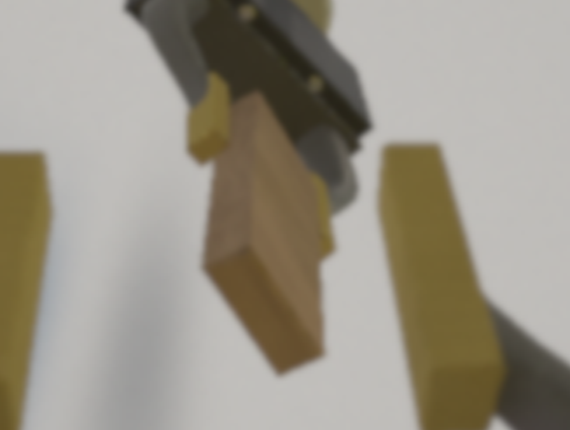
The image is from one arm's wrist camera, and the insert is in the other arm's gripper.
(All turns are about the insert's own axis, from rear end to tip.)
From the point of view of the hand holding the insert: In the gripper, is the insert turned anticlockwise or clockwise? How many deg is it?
anticlockwise, 12°
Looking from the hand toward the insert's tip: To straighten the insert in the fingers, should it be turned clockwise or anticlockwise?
clockwise
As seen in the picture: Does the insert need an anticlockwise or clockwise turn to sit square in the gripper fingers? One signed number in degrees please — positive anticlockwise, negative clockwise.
+12
